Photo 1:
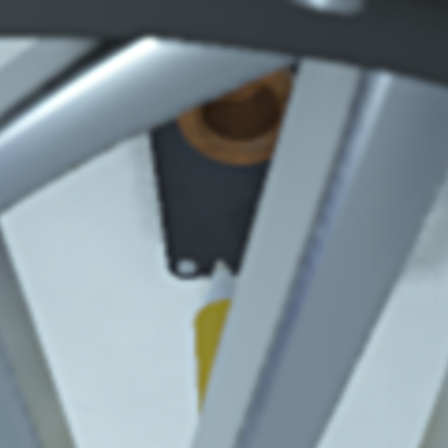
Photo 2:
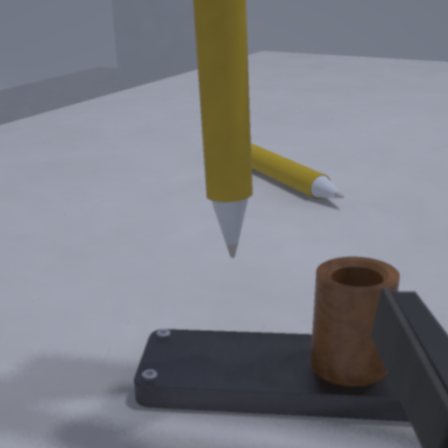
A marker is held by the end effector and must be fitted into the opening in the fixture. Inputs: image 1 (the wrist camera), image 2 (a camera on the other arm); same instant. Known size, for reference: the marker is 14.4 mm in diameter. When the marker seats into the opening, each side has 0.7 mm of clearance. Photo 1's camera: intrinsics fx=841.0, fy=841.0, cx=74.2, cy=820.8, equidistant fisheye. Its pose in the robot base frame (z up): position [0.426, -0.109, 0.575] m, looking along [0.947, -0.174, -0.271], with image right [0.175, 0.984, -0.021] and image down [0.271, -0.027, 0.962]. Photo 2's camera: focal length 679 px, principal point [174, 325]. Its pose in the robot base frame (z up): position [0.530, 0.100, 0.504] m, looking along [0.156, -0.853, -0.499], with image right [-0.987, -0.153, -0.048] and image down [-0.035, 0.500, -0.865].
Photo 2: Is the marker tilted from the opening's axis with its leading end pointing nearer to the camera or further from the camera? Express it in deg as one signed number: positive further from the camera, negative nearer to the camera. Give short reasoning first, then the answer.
Leading end at [232, 257]
50 mm back along its center line: [224, 97]
If it were straight, that would be at [231, 97]
The difference has a component of 0.9 px further from the camera
At about 0.82 px/mm, that's 0.9 / 0.82 = 1.1 mm
Its back end leans asin(1.1 / 50) = 1° that way, so its leading end points nearer to the camera
Final answer: -1
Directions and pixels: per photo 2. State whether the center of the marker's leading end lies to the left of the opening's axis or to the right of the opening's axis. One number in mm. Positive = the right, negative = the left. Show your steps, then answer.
Leading end at [232, 257], opening at [357, 273]
Gap along the axis ≈ 1.6 mm
Pushed straight in, it lands at [232, 261]
Its miss has a component of 125.0 px to the left
Scale that way ≈ 3.21 px/mm
Offset = 125.0 / 3.21 = 38.9 mm
Final answer: -38.9
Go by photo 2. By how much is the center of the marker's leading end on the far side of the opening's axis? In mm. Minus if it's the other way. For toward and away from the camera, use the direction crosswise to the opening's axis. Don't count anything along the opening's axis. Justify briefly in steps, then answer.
Photo 2: leading end at [232, 257], opening at [357, 273]
Photo 1: leading end at [220, 264], opening at [241, 113]
Let g be the gap along the axis, d the offset away from photo 2's camera, and s the offset to the right in photo 2
s ≈ -39.0 mm
In photo 2 it looks 2.3 mm out along the axis: 0.9 g + 0.43 d + 0.04 s = 2.3
In photo 1 it looks -13.3 mm across the axis (right is positive): -0.98 d + 0.19 s = -13.3
Solving: g = 1.4 mm, d = 6.0 mm
Final answer: 6.0
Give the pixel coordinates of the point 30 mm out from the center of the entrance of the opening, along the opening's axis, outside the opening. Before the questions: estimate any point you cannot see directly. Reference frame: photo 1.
[261, 185]
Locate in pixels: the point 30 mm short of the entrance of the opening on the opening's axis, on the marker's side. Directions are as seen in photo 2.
[366, 178]
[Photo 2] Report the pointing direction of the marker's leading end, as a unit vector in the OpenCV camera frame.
[0.09, 0.88, 0.47]
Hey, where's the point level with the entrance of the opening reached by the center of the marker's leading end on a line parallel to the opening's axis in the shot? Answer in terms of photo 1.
[220, 260]
